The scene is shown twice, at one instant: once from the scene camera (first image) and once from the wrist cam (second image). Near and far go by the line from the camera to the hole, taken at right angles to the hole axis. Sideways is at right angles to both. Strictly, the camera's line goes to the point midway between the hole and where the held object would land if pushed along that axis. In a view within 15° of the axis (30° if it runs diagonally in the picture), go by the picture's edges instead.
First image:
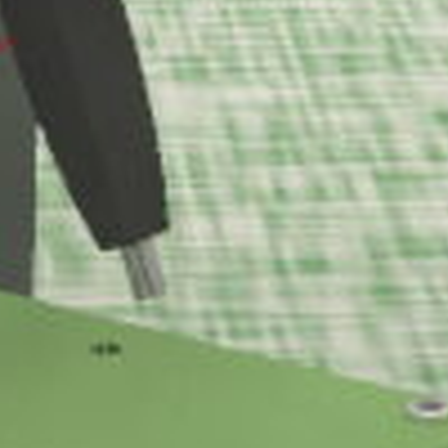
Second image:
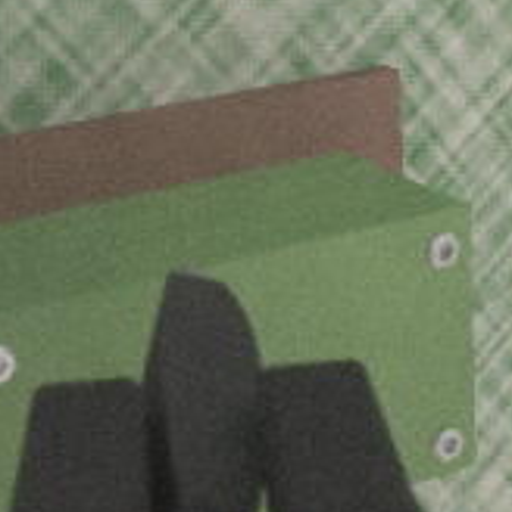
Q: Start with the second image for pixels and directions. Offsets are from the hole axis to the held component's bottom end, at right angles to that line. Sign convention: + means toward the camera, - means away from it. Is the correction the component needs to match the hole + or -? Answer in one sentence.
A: The correction is -.
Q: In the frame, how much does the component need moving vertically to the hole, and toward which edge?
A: 6.6 mm, toward the bottom edge
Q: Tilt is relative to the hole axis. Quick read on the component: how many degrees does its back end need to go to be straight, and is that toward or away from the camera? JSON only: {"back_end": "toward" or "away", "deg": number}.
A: {"back_end": "away", "deg": 18}
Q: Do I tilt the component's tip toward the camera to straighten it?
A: Yes.
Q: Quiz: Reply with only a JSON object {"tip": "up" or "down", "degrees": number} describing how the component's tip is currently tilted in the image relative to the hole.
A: {"tip": "up", "degrees": 16}
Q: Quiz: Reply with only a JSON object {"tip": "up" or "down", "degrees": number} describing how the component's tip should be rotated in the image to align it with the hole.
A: {"tip": "down", "degrees": 16}
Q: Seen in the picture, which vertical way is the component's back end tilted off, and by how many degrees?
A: Down, 16°
